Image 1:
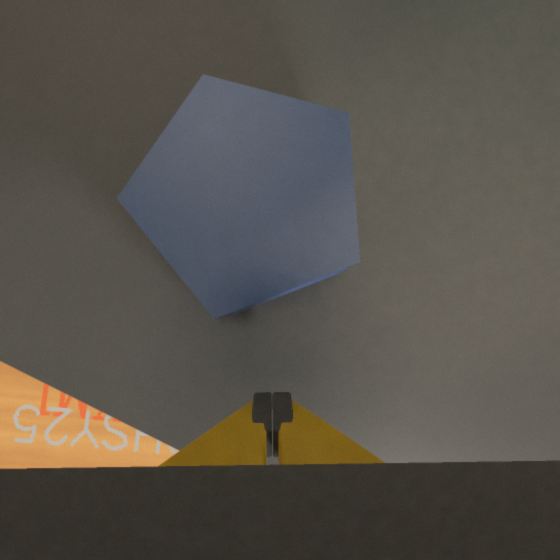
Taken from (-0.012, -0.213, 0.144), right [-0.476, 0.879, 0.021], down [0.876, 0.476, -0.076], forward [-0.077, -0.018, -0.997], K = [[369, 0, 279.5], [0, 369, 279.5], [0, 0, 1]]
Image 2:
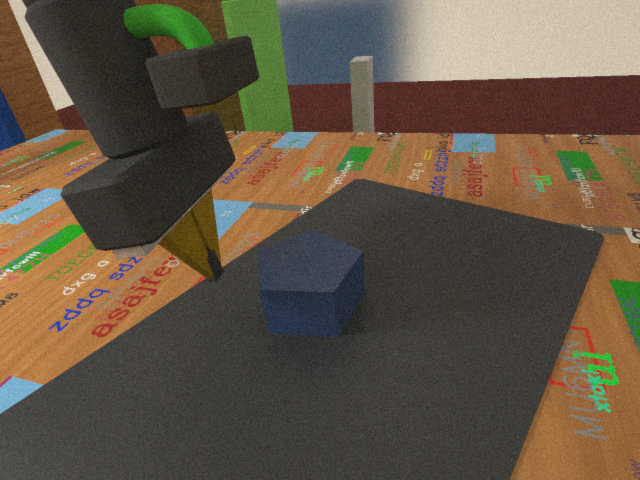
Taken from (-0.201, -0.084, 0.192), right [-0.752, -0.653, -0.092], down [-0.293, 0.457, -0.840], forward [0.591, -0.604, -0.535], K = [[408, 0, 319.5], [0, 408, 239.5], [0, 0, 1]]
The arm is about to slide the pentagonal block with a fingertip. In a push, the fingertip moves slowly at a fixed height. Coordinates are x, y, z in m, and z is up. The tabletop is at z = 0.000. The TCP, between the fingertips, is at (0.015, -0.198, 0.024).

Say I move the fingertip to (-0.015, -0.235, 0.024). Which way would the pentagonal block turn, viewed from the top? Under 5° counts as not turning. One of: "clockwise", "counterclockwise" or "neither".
clockwise

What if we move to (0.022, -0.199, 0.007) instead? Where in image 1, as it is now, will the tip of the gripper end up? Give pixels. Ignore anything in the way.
(261, 409)

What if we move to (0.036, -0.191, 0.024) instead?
(260, 474)

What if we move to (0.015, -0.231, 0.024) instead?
(182, 354)

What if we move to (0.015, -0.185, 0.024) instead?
(307, 422)

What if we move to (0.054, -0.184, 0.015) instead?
(255, 522)
